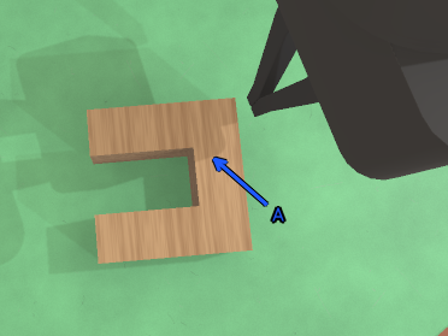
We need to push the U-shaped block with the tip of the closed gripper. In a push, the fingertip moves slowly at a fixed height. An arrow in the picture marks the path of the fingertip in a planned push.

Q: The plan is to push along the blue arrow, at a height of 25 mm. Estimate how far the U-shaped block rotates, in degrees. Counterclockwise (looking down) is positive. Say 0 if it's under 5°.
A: 17
